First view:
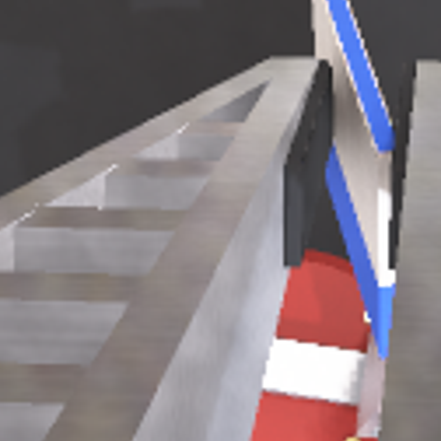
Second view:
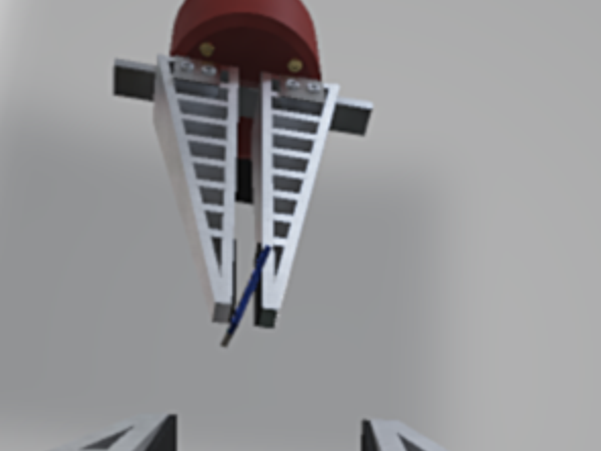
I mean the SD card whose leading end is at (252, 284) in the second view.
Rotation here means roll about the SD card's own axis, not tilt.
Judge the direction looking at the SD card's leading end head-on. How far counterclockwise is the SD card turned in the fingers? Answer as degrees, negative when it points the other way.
-18.1

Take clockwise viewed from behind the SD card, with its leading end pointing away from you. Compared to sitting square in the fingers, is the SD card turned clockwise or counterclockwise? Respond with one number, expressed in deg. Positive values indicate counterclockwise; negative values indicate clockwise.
18.1

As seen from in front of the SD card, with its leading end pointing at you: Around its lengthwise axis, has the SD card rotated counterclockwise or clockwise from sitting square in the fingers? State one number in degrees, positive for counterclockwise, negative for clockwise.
-18.1

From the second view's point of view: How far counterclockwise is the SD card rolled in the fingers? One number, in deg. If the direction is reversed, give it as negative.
-18.1
